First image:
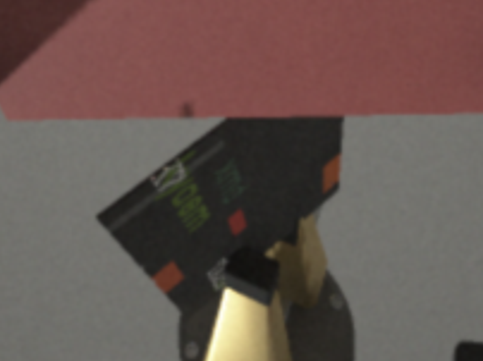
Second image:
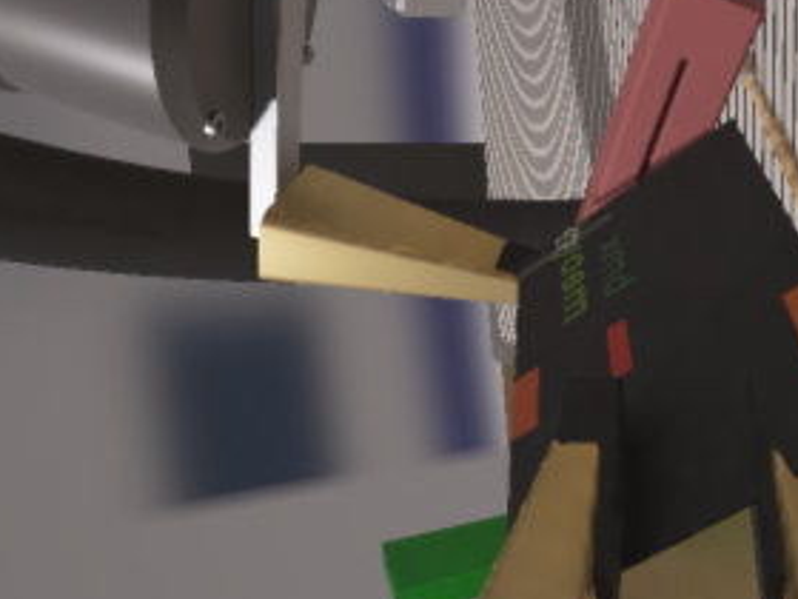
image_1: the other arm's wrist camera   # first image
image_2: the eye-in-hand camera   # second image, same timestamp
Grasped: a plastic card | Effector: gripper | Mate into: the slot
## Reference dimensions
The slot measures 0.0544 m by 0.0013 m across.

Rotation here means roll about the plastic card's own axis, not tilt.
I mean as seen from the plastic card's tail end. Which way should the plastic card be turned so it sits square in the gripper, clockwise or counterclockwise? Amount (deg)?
Clockwise, 31 degrees

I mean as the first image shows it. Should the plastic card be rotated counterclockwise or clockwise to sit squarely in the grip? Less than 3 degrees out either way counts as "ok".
Counterclockwise

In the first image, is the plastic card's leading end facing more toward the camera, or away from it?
Toward
